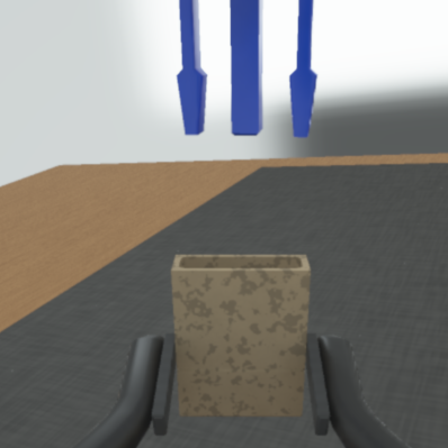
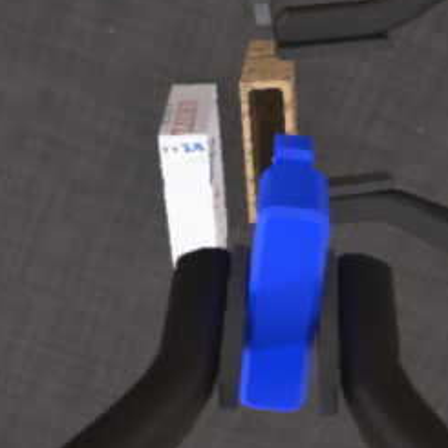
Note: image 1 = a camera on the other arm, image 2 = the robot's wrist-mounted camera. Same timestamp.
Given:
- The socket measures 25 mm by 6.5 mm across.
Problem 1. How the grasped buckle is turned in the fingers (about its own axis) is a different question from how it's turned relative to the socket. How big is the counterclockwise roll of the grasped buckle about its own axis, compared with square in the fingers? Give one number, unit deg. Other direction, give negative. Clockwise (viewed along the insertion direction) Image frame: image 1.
-4
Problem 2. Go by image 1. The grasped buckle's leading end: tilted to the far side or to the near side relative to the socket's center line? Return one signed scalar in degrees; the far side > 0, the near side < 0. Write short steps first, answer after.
If it were straight, the grasped buckle would be seen about 82° from end-on
It's seen about 82° from end-on
Its back end leans 82 - 82 = 0°
Answer: 0
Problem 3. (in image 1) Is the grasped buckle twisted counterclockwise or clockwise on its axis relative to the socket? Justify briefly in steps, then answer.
Across its leading end, its midline runs from (188, 133) to (308, 134)
Matched to the socket, that would run from (186, 134) to (307, 133)
So it's rolled about 9° clockwise
Answer: Clockwise
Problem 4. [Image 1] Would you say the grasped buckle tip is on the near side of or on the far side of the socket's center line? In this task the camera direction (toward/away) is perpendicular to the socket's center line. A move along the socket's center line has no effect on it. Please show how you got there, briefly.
Image 1: leading end at (247, 133), socket at (240, 262)
Image 2: leading end at (286, 199), socket at (269, 153)
Let g be the gap along the axis, d the offset away from image 1's camera, and s the offset to the right in image 1
s ≈ 1.2 mm
In image 1 it looks 22.9 mm out along the axis: 0.93 g + 0.36 d = 22.9
In image 2 it looks 3.5 mm across the axis (right is positive): -0.99 d - 0.15 s = 3.5
Solving: g = 26.1 mm, d = -3.7 mm
Answer: Near side
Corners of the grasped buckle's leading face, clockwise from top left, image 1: (184, 135), (191, 130), (309, 132), (307, 137)
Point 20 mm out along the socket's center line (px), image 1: (240, 163)
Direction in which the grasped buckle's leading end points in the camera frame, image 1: [0.01, 0.90, 0.43]
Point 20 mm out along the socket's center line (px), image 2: (265, 193)
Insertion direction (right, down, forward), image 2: [0.03, -0.38, 0.92]
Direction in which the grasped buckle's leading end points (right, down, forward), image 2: [0.03, -0.39, 0.92]
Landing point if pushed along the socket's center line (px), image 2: (289, 147)
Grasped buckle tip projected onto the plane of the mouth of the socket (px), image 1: (246, 268)
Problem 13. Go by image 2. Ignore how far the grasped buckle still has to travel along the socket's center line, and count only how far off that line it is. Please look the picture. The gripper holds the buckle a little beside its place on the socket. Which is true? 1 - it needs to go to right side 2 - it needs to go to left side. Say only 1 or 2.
2
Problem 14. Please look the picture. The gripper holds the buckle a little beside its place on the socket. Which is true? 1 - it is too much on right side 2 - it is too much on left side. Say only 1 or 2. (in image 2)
1
